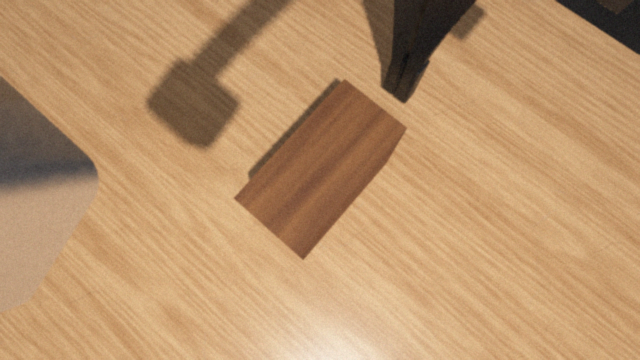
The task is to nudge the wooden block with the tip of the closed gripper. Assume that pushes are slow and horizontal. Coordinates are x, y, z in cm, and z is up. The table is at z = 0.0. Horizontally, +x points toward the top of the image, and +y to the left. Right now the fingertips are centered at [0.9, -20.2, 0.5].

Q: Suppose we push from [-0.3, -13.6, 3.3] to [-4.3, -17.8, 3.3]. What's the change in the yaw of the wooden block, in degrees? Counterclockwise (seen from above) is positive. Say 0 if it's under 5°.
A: -47
